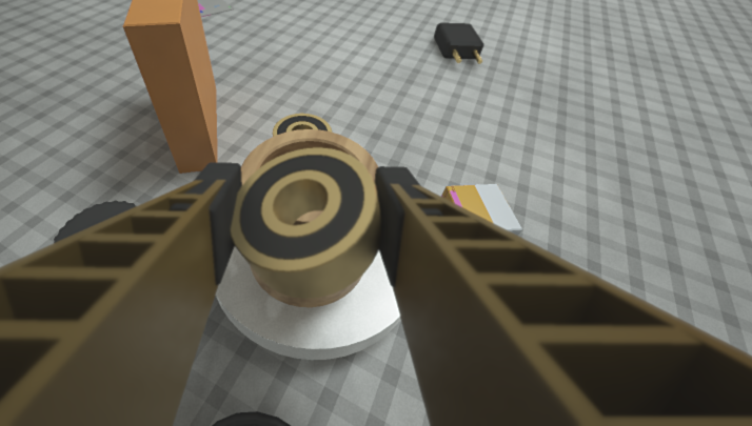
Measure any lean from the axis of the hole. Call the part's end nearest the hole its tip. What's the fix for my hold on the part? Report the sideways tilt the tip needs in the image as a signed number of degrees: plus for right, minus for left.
-16°
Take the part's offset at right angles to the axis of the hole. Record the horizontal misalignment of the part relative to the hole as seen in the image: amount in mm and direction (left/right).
1.8 mm right
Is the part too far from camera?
No
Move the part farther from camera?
Yes
